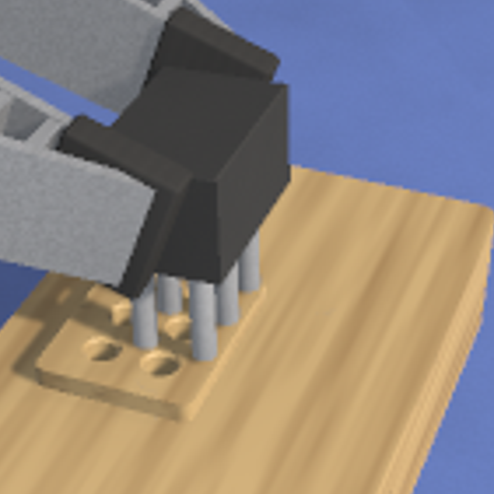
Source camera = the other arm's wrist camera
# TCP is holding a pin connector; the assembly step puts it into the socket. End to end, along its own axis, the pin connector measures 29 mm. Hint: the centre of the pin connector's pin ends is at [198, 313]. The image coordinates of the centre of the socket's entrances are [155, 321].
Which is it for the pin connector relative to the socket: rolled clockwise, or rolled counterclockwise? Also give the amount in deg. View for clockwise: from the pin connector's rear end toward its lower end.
0°

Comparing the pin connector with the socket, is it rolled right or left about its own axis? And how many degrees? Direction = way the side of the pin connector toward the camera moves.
0°

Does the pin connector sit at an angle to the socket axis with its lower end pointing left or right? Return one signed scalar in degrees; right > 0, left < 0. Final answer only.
+3

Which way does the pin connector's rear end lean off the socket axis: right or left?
left

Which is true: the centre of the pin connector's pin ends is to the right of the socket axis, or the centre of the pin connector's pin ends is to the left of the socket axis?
right

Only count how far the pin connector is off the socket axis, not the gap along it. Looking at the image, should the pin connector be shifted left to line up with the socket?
Yes

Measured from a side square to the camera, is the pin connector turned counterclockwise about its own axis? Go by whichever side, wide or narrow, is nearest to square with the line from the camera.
no

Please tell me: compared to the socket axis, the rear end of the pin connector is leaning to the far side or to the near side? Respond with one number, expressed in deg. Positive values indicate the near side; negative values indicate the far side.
-1
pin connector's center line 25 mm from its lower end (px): [189, 145]
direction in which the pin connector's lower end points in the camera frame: [0.03, 0.82, 0.57]
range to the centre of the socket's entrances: 20.6 cm

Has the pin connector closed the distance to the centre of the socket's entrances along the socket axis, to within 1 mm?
yes
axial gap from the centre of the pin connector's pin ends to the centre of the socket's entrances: 0.5 mm
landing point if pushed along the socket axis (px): [198, 315]
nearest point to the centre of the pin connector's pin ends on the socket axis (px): [155, 318]
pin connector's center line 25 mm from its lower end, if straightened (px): [200, 147]
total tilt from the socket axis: 3°
